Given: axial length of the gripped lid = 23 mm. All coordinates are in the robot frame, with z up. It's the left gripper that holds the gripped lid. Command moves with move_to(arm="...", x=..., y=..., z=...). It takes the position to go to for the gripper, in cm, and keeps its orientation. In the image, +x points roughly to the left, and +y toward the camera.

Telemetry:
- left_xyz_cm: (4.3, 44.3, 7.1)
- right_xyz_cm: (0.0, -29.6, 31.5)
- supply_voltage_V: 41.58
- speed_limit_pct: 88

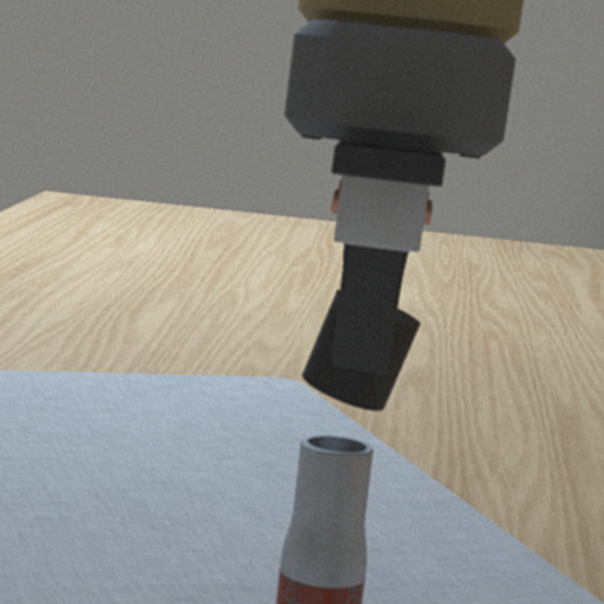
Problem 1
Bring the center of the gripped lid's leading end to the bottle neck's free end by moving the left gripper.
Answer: move_to(arm="left", x=4.3, y=44.4, z=5.8)
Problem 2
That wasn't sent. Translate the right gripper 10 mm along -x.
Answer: move_to(arm="right", x=-1.0, y=-29.6, z=31.5)
